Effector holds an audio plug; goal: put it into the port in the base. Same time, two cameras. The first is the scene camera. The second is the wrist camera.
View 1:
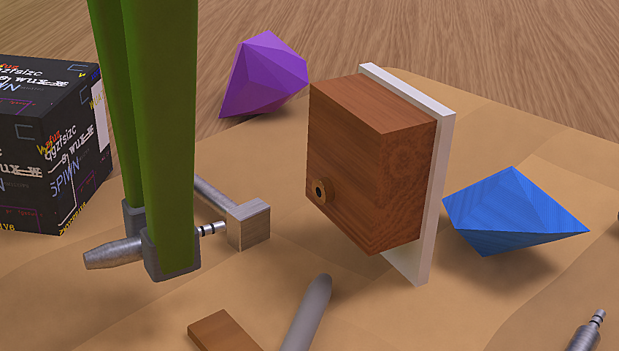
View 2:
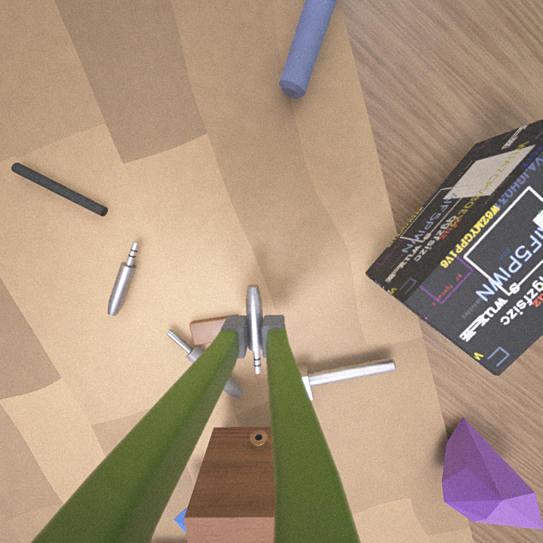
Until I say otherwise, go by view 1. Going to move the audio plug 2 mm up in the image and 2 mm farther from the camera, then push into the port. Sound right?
Not yet. That move goes the wrong way. Move the audio plug 2 mm up in the image and 2 mm closer to the camera. Then slide it straight in.
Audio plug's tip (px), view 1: (224, 225)
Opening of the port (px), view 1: (318, 192)
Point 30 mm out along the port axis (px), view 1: (241, 214)
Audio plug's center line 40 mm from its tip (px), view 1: (103, 257)
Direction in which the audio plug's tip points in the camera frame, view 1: [0.86, -0.20, 0.47]
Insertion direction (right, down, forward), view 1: [0.86, -0.24, 0.45]
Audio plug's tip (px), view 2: (257, 372)
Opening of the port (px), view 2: (258, 437)
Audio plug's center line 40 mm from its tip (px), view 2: (253, 296)
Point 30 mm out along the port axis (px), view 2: (256, 386)
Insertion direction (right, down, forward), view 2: [0.02, 0.98, 0.21]
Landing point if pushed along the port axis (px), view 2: (260, 432)
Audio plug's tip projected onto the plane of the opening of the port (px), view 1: (317, 198)

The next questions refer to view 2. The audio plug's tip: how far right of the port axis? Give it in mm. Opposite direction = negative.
1

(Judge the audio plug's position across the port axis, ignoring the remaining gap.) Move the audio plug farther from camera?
No

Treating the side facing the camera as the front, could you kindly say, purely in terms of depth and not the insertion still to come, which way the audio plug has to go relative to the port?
Toward the front
